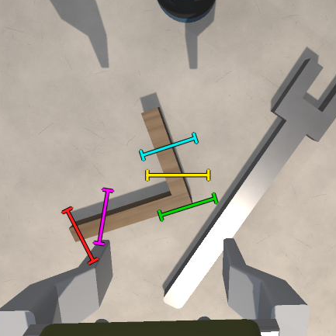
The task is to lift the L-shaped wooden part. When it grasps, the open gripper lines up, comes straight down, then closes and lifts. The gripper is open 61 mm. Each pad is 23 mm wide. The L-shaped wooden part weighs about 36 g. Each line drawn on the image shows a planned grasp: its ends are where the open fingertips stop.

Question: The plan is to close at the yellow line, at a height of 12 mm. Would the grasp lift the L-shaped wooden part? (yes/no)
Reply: yes
